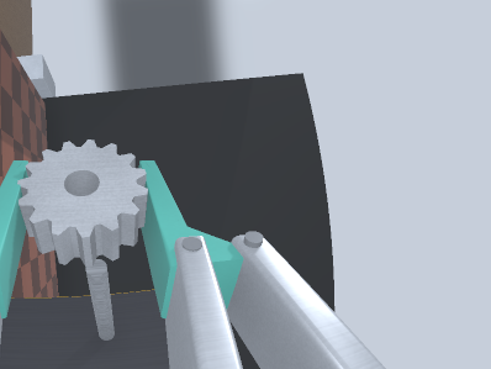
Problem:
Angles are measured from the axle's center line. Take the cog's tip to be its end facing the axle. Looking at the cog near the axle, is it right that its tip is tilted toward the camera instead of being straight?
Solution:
No

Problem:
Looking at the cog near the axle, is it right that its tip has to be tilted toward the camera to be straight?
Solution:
Yes

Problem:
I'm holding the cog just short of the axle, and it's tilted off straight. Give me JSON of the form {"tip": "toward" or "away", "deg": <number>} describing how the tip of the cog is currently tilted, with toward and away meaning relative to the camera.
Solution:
{"tip": "away", "deg": 3.7}

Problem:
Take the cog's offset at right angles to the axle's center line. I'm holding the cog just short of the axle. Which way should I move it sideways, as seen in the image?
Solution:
Right.

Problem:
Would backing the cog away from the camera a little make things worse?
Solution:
Yes

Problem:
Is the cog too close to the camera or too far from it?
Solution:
Too far

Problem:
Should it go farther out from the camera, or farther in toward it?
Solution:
Farther in toward the camera, 2.0 mm.
